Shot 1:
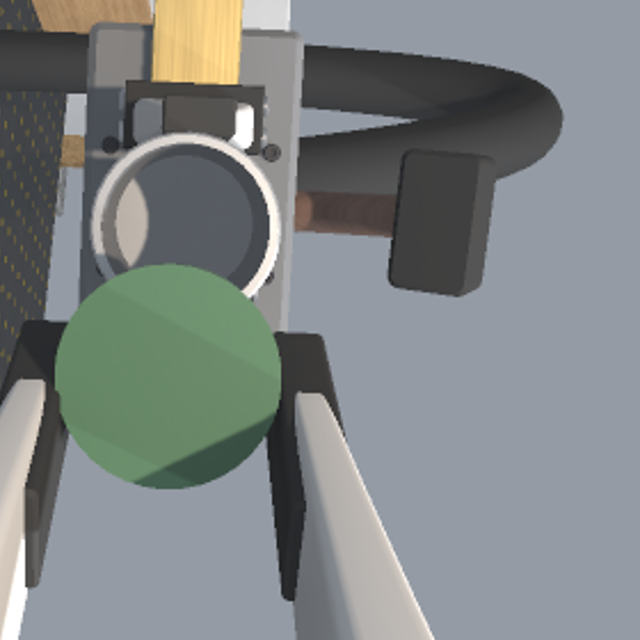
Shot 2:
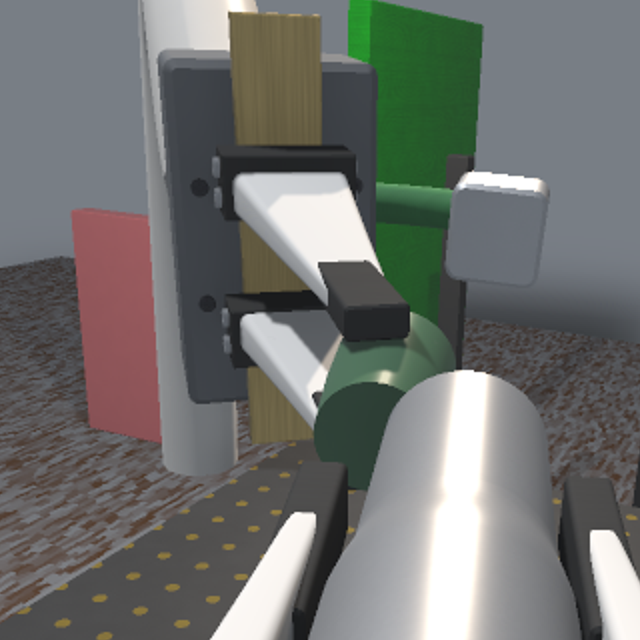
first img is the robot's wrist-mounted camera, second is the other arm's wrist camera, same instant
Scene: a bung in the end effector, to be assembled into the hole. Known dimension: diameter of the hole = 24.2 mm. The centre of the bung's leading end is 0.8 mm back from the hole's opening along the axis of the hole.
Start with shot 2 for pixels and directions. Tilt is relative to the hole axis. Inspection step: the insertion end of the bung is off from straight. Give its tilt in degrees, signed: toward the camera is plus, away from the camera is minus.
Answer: 2°

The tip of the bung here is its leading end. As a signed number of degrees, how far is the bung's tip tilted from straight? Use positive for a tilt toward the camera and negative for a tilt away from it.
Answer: +2°

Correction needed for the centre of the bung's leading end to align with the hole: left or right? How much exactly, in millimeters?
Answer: Right, 15.6 mm

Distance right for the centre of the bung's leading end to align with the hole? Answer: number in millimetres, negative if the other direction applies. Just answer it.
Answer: 15.6
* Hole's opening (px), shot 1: (185, 228)
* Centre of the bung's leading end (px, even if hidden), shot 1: (178, 338)
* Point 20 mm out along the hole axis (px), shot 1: (186, 231)
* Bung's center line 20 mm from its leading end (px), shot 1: (173, 358)
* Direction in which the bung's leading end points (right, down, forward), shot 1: [0.04, -0.07, 1.00]
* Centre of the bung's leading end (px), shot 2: (372, 438)
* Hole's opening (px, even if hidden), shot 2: (465, 445)
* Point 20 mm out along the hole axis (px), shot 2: (470, 398)
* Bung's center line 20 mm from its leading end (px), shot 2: (387, 395)
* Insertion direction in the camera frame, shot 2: [-0.06, 0.42, -0.90]
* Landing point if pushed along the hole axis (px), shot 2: (372, 440)
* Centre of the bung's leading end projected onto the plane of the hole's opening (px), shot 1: (178, 337)

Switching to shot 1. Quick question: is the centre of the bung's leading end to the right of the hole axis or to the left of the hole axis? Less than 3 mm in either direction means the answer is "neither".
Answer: neither
